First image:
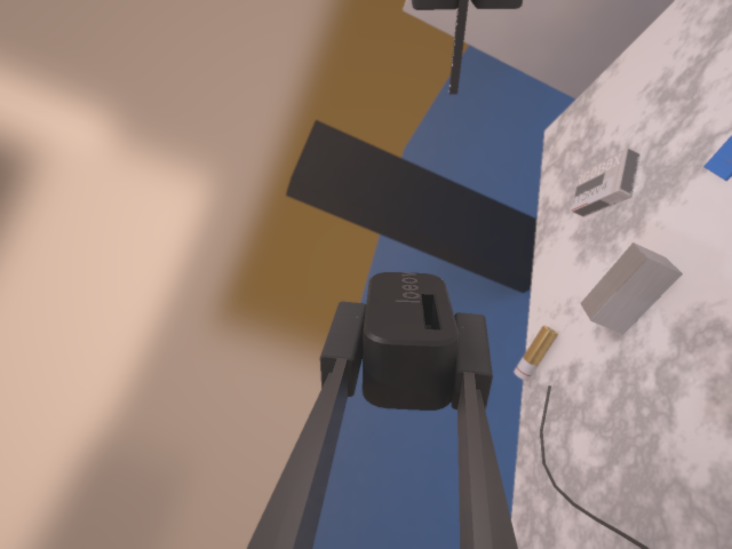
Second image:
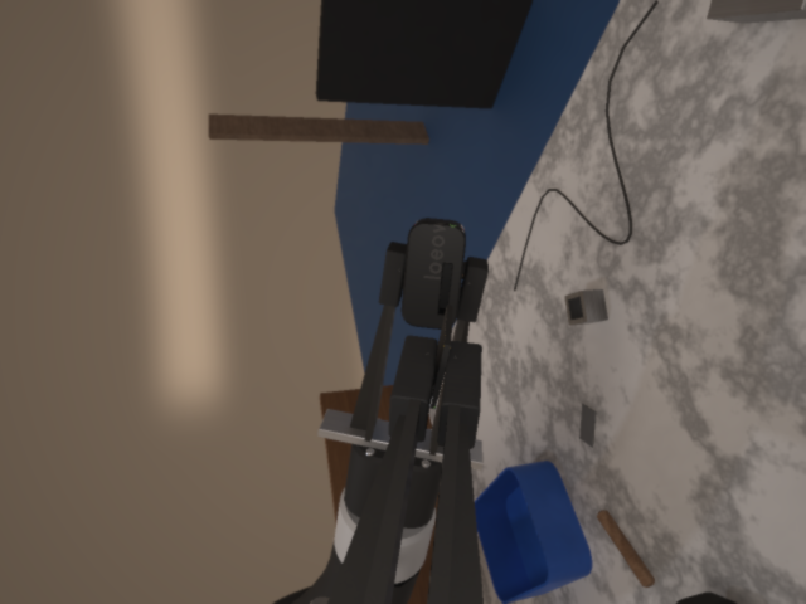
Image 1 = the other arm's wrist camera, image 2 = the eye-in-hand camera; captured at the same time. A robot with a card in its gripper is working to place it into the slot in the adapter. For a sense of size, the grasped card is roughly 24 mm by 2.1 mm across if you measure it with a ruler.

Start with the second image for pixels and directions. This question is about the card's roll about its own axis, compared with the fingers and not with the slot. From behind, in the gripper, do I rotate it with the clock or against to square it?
against
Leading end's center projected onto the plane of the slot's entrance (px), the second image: [446, 292]
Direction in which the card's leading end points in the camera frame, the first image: [-0.02, 0.86, 0.51]
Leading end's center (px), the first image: [453, 86]
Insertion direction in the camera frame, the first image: [-0.02, 0.92, 0.38]
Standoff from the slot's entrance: 68.0 mm
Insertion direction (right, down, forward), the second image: [0.11, -0.24, 0.96]
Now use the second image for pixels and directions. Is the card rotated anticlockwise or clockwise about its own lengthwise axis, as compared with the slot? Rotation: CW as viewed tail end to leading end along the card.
Clockwise
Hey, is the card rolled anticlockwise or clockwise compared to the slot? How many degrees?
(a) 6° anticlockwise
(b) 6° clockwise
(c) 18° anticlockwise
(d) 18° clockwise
b
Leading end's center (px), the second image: [443, 333]
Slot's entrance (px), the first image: [430, 309]
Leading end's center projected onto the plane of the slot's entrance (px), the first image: [434, 311]
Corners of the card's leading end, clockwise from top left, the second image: [447, 304], [452, 305], [439, 361], [434, 360]
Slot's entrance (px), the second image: [445, 289]
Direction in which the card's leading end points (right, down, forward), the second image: [0.10, -0.38, 0.92]
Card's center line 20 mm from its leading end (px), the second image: [441, 359]
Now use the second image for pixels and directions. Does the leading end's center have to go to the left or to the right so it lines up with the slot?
Left
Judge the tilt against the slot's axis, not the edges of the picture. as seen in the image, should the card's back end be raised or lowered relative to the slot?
it should be raised.
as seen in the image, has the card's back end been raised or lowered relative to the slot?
it's been lowered.
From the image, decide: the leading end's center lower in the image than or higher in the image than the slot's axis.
Lower
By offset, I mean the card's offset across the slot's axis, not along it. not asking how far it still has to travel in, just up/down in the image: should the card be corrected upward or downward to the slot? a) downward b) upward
b
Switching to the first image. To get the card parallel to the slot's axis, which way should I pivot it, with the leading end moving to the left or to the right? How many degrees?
2° right
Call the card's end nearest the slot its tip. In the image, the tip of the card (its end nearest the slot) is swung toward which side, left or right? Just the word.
left
